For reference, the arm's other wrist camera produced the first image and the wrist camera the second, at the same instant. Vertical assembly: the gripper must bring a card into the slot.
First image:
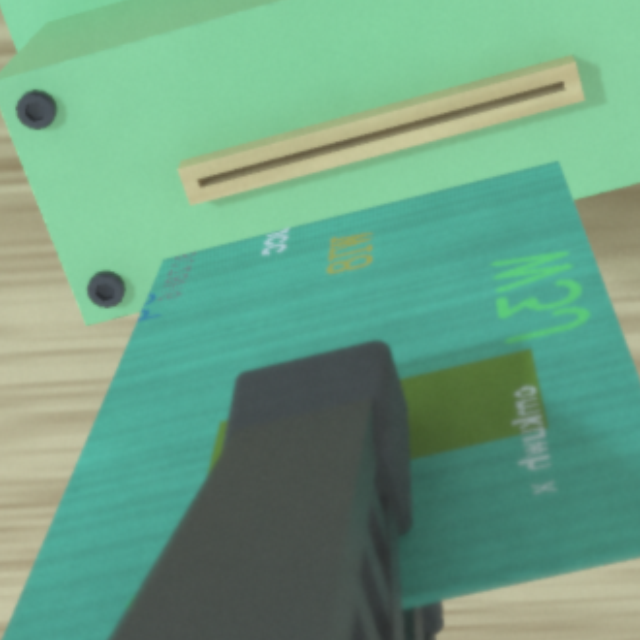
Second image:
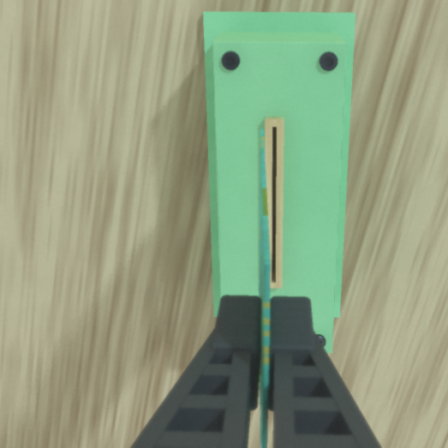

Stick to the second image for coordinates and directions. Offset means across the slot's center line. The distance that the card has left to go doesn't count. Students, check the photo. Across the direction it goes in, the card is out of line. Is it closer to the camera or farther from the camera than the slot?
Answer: Closer

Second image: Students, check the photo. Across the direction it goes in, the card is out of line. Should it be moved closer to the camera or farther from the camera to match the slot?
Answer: Farther

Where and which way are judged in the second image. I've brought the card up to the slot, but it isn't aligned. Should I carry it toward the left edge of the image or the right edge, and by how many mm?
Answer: The right edge, 4.0 mm

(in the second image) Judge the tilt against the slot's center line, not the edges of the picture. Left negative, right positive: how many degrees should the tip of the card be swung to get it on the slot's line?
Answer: 2°

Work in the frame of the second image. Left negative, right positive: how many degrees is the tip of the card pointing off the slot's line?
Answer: -2°
